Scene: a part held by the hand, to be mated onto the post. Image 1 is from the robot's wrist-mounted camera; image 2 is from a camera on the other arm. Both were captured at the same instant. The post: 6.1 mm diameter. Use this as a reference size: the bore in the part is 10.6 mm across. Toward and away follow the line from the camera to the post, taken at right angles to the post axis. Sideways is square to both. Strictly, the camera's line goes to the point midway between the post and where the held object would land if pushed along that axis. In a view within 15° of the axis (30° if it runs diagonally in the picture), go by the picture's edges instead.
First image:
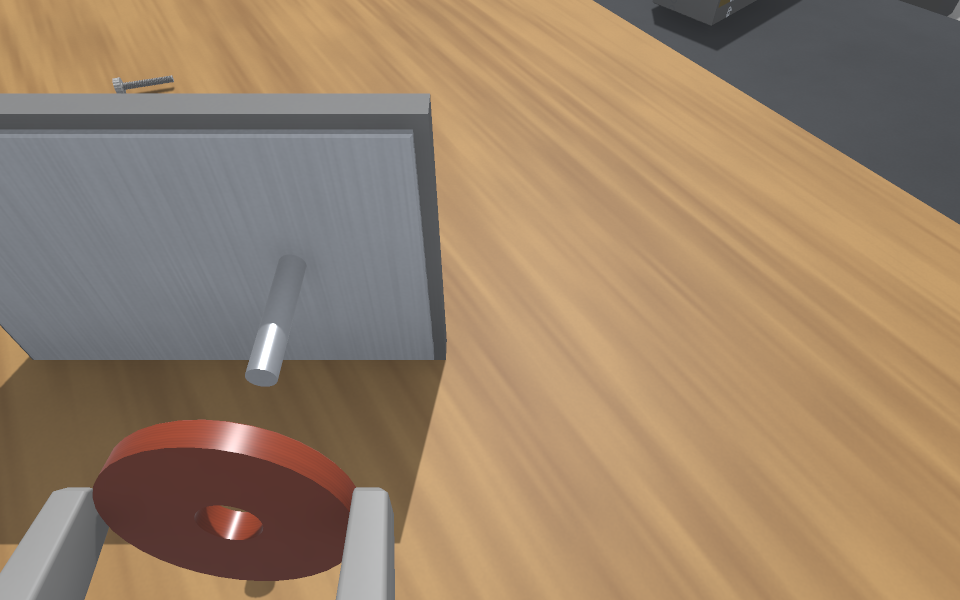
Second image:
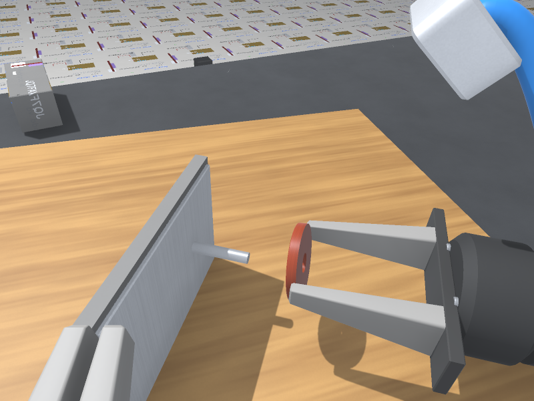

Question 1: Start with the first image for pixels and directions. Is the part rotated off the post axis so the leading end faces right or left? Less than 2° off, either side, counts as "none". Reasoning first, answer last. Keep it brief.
Leading end at (239, 495)
10 mm back along its center line: (218, 554)
If it were straight, that would be at (222, 558)
The difference has a component of 5.3 px left
At about 6.92 px/mm, that's 5.3 / 6.92 = 0.8 mm
Its rear end leans asin(0.8 / 10) = 5° that way, so its leading end points right
Answer: right
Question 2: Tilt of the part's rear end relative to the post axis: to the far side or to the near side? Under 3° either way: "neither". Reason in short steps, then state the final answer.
If it were straight, the part would be seen about 68° from end-on
It's seen about 62° from end-on
Its rear end leans 68 - 62 = 6° to the near side, so its leading end points to the far side
Answer: near side
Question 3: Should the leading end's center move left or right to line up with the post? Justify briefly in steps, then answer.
Leading end at (239, 495), post at (261, 378)
Gap along the axis ≈ 24.3 mm
Pushed straight on, it lands at (271, 371)
Its miss has a component of 8.3 px right
Scale that way ≈ 5.49 px/mm
Offset = 8.3 / 5.49 = 1.5 mm
Answer: left
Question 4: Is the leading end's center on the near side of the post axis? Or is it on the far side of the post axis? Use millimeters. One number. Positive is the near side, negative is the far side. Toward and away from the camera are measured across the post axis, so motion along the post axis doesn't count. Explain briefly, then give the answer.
The first image: leading end at (239, 495), post at (261, 378)
The second image: leading end at (294, 261), post at (248, 258)
Let g be the gap along the axis, d the offset away from the first image's camera, and s the offset to the right in the first image
s ≈ 1.5 mm
In the first image it looks 19.2 mm out along the axis: 0.85 g + 0.52 d = 19.2
In the second image it looks -3.3 mm across the axis (down is positive): 0.9 d - 0.43 s = -3.3
Solving: g = 24.4 mm, d = -2.9 mm
Answer: +2.9
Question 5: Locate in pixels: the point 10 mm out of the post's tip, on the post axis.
(248, 424)
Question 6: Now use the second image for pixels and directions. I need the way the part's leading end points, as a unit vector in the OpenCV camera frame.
[-0.96, -0.09, 0.27]
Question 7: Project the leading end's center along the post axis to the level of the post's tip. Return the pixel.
(249, 251)
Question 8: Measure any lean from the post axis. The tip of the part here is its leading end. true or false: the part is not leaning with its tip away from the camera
false
